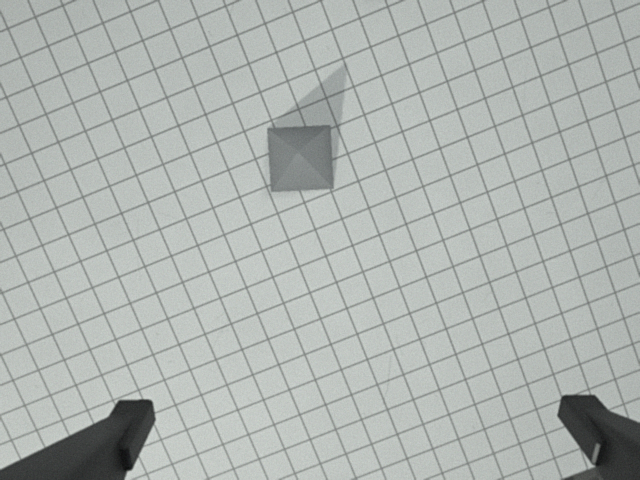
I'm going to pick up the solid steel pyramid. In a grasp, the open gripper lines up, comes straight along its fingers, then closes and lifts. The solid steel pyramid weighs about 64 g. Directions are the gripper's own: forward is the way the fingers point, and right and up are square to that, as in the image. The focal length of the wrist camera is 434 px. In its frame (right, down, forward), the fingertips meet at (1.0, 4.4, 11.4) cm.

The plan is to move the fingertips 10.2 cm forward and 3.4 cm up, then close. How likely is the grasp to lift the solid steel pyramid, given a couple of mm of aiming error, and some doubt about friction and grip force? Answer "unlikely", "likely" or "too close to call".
unlikely

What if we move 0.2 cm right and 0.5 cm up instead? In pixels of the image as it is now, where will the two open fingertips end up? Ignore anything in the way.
(160, 394) and (569, 389)

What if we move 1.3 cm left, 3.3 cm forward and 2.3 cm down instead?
(159, 397) and (459, 393)

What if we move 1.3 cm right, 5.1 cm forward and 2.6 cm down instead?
(242, 370) and (511, 367)
